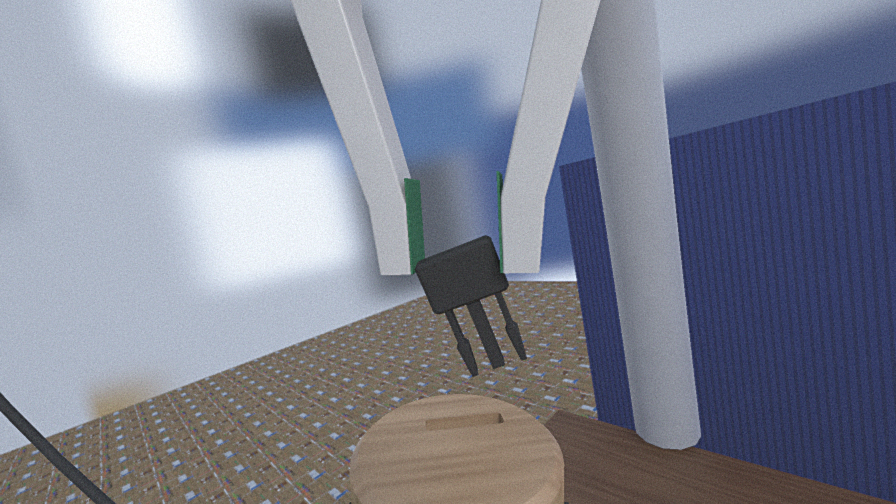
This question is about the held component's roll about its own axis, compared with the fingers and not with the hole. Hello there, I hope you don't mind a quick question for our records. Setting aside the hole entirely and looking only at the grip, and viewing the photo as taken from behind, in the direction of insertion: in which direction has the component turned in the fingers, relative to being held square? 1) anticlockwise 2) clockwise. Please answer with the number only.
1
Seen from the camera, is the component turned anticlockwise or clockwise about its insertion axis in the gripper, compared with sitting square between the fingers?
Anticlockwise
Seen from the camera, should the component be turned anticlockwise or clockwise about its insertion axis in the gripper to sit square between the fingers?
Clockwise
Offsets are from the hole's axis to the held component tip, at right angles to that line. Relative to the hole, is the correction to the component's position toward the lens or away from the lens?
Toward the lens
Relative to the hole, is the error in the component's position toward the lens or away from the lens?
Away from the lens
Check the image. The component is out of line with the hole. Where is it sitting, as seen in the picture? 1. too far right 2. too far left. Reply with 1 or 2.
1
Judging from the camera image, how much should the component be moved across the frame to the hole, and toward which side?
10.0 mm toward the left
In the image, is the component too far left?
No
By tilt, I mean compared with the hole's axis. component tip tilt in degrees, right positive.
20
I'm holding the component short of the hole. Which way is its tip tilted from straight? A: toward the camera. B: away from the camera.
B
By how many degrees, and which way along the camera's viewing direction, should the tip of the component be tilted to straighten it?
8° toward the camera
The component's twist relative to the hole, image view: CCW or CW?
CW
